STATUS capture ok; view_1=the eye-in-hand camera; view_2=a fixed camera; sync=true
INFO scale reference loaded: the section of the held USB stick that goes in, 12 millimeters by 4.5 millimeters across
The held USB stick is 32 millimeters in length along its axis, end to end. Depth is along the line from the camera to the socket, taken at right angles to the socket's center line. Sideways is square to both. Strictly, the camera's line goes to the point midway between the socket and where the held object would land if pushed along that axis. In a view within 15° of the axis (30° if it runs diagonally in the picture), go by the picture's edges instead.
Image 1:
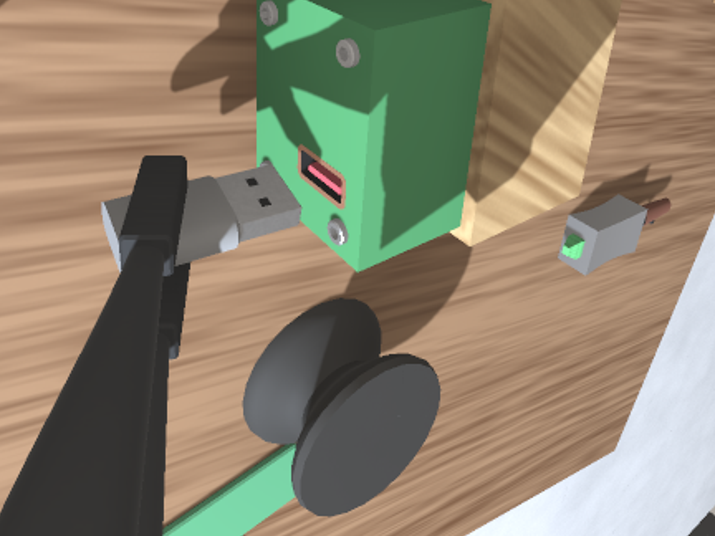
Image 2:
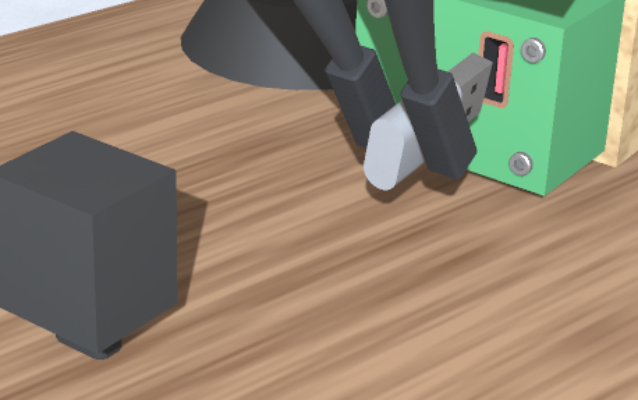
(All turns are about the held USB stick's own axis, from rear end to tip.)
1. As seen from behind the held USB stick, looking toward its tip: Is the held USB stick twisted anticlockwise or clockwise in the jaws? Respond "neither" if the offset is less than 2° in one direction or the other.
Clockwise

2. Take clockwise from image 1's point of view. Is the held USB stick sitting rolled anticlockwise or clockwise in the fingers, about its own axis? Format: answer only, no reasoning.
Clockwise

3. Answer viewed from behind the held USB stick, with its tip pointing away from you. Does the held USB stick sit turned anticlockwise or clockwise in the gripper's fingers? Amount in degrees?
Clockwise, 11.2°

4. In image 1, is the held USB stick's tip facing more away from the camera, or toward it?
Away

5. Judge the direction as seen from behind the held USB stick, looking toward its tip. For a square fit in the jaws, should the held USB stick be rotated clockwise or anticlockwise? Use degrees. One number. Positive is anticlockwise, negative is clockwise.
+11.2
